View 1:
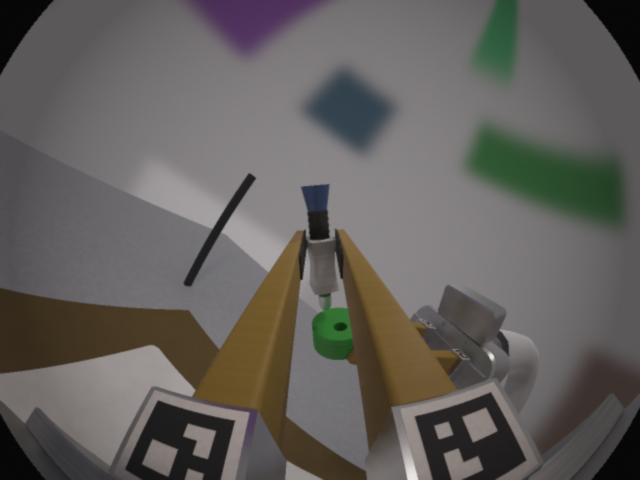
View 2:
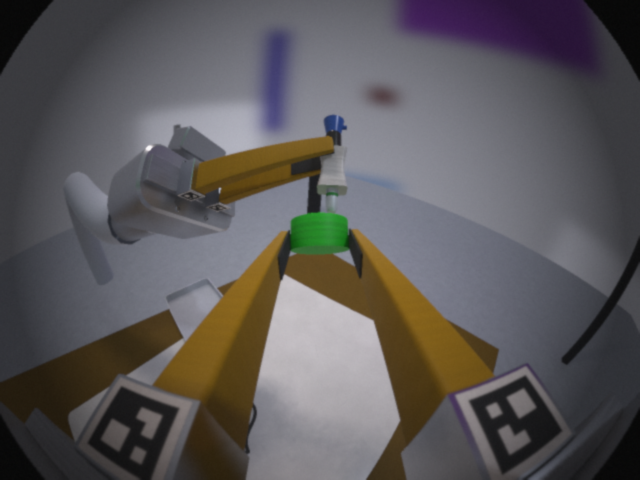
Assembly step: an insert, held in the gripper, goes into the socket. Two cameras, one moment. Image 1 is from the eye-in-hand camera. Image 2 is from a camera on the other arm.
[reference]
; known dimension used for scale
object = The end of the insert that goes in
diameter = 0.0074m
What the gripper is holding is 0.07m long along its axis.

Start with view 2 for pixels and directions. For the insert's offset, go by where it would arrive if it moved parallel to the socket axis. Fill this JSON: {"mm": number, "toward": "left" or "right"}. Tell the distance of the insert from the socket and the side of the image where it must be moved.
{"mm": 11.1, "toward": "left"}

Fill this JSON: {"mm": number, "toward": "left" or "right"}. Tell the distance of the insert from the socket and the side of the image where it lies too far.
{"mm": 11.1, "toward": "right"}

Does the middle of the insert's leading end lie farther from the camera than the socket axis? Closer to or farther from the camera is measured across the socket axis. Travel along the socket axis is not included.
yes

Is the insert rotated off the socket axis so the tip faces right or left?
left

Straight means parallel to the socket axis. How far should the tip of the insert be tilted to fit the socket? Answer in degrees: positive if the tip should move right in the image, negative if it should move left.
+4°

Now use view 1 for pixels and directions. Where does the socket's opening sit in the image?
(340, 326)

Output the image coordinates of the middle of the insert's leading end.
(325, 307)

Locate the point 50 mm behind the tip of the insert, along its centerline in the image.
(318, 223)

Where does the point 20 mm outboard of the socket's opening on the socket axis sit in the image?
(340, 297)

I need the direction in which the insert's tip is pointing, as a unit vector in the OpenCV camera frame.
[0.09, 0.96, 0.25]

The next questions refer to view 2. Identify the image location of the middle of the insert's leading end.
(331, 212)

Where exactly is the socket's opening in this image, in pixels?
(312, 221)

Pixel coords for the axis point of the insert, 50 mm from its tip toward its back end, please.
(333, 143)

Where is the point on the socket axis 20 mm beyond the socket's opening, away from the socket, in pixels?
(311, 188)

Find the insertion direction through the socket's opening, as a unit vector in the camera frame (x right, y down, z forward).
[0.03, 0.98, -0.18]

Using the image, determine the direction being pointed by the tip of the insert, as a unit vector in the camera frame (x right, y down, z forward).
[-0.05, 0.98, -0.19]

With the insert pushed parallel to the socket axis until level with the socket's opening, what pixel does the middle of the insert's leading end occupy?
(332, 223)

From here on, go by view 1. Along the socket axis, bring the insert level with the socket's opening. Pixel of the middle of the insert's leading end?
(326, 317)
